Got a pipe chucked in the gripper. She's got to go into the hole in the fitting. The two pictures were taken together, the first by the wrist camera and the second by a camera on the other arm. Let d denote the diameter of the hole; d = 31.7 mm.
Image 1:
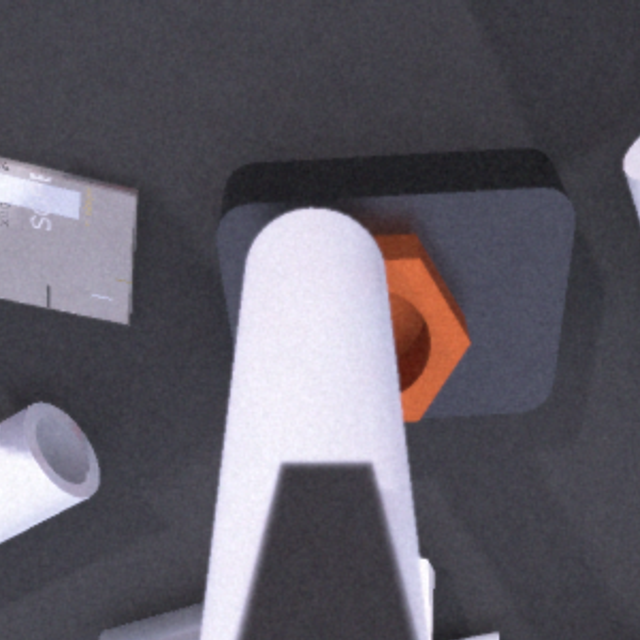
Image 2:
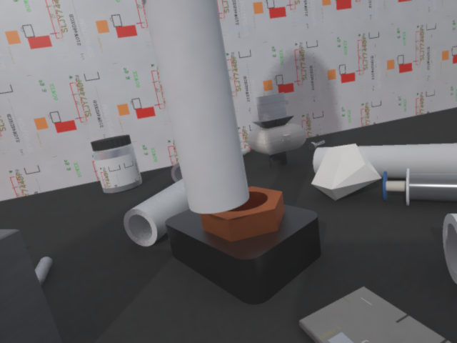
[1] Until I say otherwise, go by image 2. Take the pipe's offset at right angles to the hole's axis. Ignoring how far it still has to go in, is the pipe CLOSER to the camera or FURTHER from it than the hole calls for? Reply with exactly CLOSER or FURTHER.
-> CLOSER
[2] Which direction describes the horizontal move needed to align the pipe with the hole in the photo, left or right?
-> Right
